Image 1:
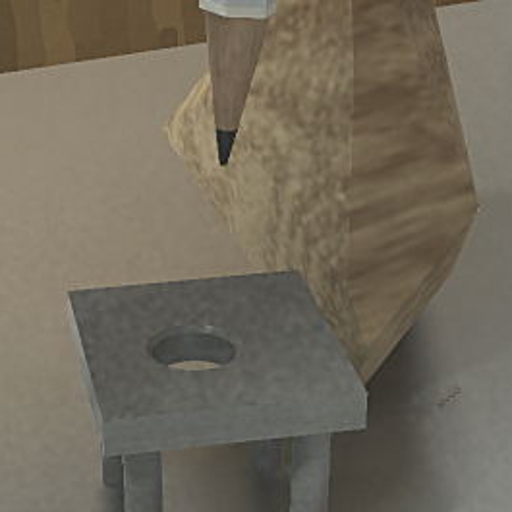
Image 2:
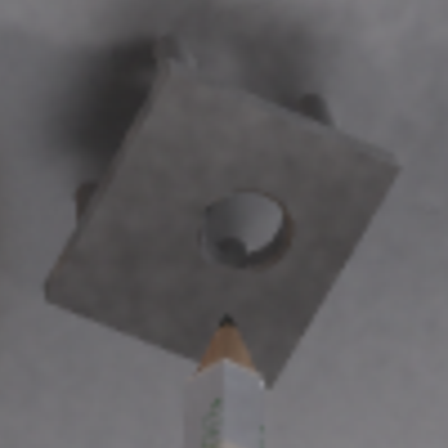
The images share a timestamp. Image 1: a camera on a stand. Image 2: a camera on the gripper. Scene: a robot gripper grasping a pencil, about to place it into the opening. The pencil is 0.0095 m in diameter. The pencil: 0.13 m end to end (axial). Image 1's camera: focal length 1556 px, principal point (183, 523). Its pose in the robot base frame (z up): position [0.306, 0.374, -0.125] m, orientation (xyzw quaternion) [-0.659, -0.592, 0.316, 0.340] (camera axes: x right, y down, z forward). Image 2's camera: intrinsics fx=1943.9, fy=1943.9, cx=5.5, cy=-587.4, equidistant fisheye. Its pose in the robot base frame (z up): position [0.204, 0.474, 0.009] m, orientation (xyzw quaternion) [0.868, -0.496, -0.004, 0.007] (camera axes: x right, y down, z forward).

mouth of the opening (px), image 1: (194, 346)
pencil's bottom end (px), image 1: (223, 164)
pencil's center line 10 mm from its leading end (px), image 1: (230, 84)
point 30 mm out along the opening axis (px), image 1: (191, 125)
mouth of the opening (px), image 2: (244, 233)
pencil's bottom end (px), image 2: (227, 317)
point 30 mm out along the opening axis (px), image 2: (274, 340)
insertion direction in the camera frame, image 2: [0.00, -0.02, 1.00]
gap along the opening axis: 23.8 mm
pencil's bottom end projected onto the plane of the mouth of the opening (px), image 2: (207, 234)
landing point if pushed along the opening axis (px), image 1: (222, 336)

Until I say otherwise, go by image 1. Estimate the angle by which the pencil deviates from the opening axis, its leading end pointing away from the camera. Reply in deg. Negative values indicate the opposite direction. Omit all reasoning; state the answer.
-4

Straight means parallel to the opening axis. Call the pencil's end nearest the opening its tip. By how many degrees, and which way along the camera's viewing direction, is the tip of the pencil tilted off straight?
4° toward the camera

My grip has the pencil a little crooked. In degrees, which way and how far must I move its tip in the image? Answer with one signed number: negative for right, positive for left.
-5°

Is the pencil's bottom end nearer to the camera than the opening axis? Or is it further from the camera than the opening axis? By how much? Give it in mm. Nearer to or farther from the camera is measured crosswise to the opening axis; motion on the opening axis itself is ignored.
2.9 mm further

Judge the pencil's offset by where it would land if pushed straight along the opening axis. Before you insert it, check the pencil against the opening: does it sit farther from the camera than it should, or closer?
Farther

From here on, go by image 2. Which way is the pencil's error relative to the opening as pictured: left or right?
Left

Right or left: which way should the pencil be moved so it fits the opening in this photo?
right
